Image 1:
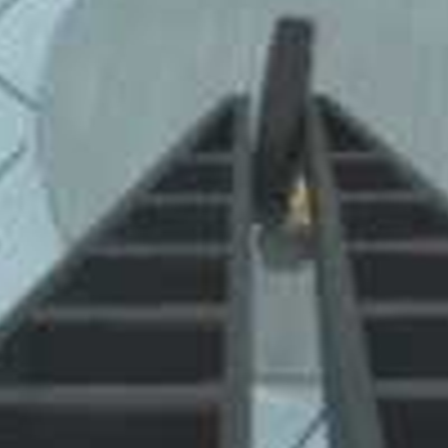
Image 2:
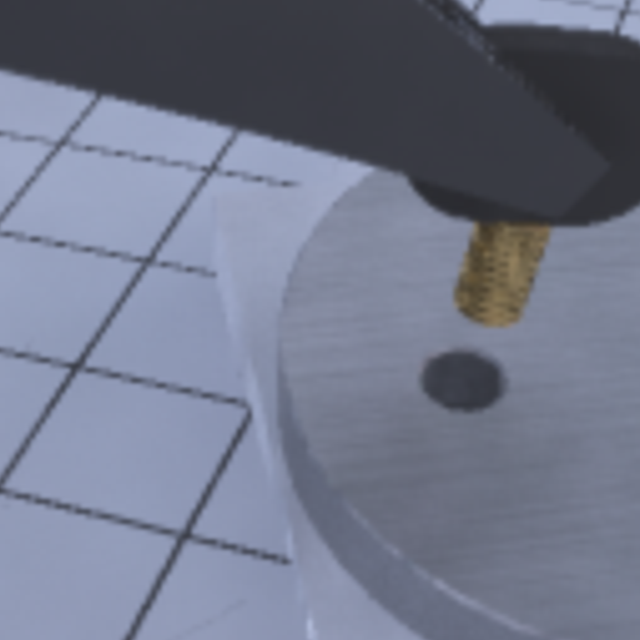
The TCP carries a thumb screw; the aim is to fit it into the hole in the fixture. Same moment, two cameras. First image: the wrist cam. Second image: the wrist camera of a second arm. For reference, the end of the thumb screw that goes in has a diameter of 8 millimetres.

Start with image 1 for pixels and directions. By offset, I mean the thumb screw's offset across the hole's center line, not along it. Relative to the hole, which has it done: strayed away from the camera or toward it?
away
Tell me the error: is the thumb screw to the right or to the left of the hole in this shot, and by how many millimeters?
To the left, 2 millimeters
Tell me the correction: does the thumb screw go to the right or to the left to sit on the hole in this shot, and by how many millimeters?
To the right, 2 millimeters
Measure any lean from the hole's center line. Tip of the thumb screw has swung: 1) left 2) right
2
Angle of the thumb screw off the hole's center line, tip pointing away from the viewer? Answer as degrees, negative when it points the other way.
-9.1
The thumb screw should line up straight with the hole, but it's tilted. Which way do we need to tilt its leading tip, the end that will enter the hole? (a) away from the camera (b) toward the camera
a
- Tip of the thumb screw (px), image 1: (281, 208)
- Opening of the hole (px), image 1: (285, 244)
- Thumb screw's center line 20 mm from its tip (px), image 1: (282, 132)
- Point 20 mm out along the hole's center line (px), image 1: (297, 197)
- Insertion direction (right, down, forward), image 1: [-0.07, 0.47, 0.88]
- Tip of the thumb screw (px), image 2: (487, 306)
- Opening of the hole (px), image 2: (462, 377)
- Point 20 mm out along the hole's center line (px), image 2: (483, 244)
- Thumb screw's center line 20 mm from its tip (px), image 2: (536, 151)
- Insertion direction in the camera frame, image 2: [-0.03, 0.55, 0.84]
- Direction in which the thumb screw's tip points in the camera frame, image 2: [-0.17, 0.64, 0.75]
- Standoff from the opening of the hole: 9 mm
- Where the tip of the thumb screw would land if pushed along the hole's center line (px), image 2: (477, 364)
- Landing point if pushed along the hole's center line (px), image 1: (276, 229)
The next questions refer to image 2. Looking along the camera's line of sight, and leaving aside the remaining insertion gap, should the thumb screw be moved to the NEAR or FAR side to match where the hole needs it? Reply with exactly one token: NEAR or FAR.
NEAR
